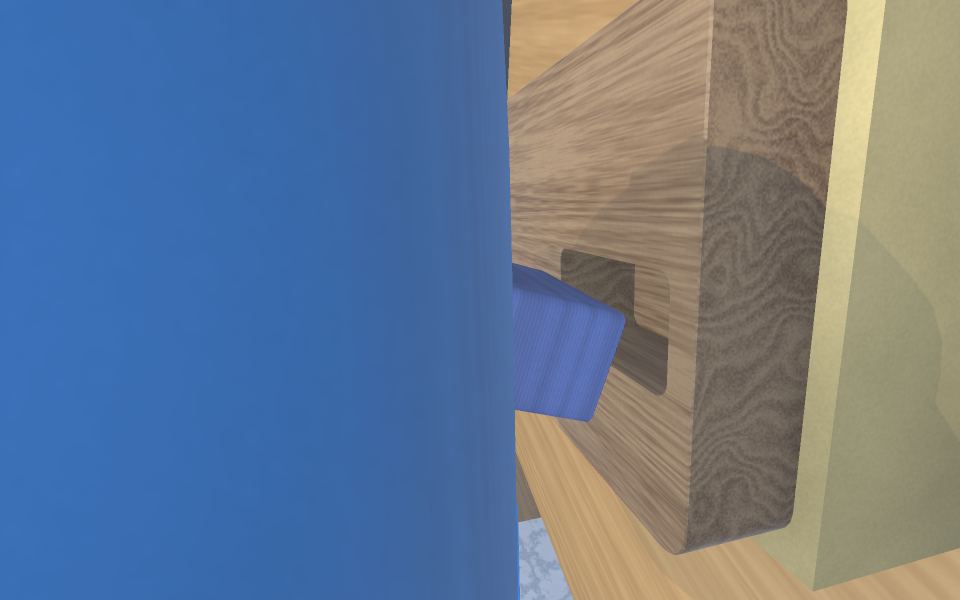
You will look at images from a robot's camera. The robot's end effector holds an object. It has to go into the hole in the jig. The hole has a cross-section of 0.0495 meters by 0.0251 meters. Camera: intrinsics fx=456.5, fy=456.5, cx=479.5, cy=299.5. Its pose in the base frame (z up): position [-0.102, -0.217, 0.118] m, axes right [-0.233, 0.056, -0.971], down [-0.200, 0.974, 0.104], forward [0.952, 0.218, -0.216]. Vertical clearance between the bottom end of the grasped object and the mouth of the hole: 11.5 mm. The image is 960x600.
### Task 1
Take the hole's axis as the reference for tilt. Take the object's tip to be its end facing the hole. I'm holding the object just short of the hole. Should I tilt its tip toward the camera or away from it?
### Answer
Toward the camera.
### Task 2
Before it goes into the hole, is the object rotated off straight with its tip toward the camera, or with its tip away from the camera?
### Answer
It's rotated with its tip away from the camera.
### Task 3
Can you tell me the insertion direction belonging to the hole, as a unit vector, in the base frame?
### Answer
[0.00, 0.00, -1.00]
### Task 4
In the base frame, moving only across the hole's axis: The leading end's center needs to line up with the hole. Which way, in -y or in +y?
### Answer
-y
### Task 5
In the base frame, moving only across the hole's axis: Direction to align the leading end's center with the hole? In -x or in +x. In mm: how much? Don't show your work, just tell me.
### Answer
1.9 mm +x
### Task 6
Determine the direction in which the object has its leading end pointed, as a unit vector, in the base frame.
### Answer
[-0.01, 0.32, -0.95]
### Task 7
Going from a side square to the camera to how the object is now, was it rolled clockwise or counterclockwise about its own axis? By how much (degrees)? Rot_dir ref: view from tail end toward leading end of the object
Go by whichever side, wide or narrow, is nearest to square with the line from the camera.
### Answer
13 degrees clockwise
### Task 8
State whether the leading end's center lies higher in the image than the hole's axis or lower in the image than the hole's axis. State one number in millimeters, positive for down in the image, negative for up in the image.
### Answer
4.2
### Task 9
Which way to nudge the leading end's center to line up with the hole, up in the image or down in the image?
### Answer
Up
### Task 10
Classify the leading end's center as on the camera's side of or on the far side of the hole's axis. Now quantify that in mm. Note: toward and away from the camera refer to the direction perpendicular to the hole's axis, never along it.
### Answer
0.7 mm to the camera's side
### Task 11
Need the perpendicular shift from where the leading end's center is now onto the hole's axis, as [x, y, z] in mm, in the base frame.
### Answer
[1.9, -3.8, 0.0]
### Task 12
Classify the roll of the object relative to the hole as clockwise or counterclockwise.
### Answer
Clockwise
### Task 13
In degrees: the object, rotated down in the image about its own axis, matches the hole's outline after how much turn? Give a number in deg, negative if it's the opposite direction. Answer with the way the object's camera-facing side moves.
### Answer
-3
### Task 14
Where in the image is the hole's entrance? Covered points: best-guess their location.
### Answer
(603,309)
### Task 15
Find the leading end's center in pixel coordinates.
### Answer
(561,333)
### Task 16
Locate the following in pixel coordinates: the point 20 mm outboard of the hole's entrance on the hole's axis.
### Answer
(522,319)
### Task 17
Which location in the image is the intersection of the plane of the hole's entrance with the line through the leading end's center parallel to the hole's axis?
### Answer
(607,327)
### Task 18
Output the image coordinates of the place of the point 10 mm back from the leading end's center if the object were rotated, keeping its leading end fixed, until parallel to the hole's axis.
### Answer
(519,338)
